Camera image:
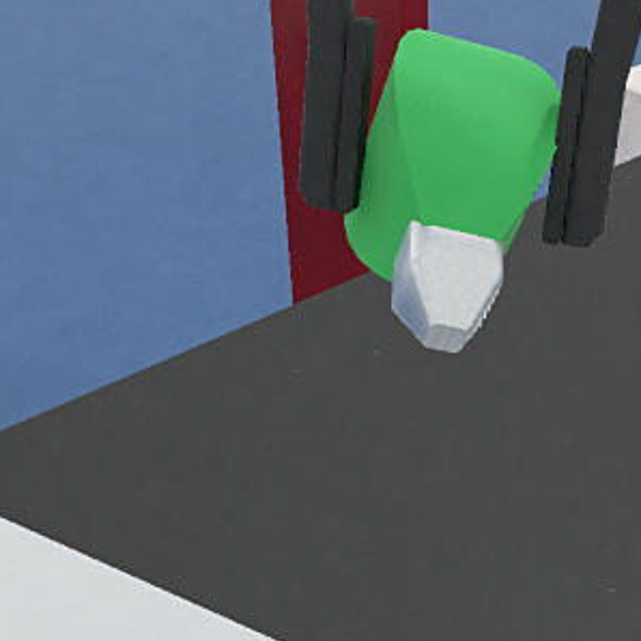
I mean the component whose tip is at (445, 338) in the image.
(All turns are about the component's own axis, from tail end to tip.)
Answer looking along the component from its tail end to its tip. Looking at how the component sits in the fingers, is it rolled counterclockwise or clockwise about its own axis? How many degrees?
Counterclockwise, 17 degrees
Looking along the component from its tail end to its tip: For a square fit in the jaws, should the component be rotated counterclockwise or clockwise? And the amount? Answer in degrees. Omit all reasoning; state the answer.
Clockwise, 17 degrees
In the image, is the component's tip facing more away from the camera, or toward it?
Toward
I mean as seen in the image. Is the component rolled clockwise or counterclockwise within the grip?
Clockwise
